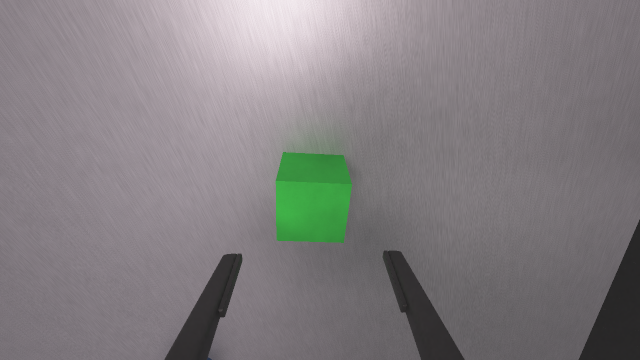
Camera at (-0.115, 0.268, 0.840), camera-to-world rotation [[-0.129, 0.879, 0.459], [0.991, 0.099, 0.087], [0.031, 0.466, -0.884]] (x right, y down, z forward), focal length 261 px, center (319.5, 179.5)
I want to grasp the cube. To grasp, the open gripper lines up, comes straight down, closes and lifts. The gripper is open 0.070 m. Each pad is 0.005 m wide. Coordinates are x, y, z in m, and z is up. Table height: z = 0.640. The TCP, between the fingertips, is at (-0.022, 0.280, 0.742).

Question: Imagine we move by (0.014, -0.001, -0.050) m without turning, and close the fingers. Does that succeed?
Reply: No.

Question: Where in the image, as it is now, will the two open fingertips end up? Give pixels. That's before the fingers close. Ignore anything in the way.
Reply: (257, 218) and (359, 217)

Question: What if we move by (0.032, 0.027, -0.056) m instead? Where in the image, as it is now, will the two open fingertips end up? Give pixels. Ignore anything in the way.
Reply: (297, 235) and (389, 234)

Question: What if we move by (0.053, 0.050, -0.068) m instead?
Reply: (322, 249) and (405, 247)

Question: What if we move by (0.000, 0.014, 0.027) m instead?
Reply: (261, 307) and (431, 302)

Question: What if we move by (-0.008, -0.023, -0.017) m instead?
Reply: (205, 218) and (337, 216)

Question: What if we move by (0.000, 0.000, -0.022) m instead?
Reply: (251, 228) and (373, 226)

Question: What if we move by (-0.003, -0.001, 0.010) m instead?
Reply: (235, 267) and (387, 264)

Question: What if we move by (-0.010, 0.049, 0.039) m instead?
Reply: (354, 324) and (542, 319)

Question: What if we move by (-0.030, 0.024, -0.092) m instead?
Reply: (301, 141) and (392, 140)
